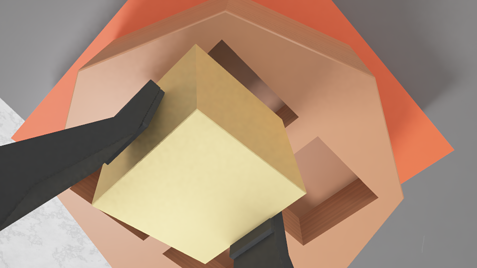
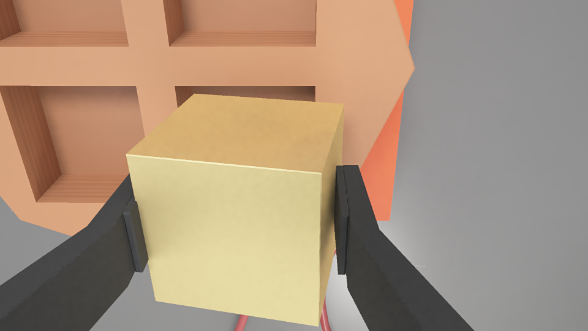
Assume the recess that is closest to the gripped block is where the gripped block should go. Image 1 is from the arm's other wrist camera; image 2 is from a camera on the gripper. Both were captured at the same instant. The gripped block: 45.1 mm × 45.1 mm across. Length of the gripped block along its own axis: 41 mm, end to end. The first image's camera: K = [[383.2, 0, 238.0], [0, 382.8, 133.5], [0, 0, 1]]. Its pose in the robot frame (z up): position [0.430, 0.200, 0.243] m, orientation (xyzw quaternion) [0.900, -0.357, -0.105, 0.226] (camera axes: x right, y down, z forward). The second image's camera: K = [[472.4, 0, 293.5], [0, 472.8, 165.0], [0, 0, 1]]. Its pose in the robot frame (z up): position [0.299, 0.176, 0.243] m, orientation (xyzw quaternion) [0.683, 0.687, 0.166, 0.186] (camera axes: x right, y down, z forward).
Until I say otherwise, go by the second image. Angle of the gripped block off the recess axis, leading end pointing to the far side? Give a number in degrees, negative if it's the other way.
-2
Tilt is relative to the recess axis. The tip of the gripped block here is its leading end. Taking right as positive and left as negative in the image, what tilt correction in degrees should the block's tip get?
-10°
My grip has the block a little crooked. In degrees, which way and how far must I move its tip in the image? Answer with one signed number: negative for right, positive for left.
10°
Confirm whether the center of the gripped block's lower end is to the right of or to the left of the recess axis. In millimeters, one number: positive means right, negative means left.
8
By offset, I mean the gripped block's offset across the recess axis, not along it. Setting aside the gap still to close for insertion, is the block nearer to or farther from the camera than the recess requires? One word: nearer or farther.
nearer
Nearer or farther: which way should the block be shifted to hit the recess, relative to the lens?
Farther
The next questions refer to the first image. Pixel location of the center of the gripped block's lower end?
(199, 122)
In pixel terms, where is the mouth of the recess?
(222, 115)
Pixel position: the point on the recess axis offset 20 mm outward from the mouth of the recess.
(218, 138)
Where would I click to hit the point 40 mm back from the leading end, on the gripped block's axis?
(201, 198)
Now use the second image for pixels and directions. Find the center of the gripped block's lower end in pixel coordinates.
(269, 166)
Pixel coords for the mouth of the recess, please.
(248, 148)
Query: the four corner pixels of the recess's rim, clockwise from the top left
(174, 85), (315, 85), (313, 204), (190, 203)
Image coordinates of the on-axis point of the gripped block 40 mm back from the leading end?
(228, 244)
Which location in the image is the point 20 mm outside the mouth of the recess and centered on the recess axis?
(241, 178)
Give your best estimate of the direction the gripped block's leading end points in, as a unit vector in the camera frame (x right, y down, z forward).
[0.21, -0.47, 0.86]
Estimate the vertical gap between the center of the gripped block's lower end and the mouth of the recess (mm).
16 mm
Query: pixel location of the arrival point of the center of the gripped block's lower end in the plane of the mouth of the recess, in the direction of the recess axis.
(273, 143)
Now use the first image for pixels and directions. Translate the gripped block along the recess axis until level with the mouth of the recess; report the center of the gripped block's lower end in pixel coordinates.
(204, 104)
